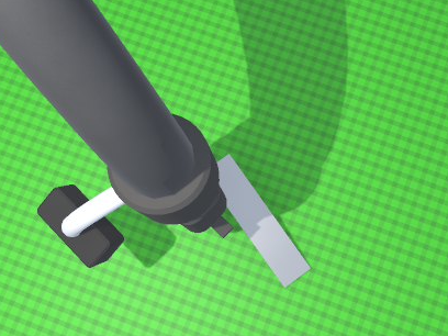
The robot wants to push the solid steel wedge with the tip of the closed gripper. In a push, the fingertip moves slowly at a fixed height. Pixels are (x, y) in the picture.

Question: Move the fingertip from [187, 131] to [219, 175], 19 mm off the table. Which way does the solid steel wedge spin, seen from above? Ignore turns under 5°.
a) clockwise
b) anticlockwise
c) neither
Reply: c
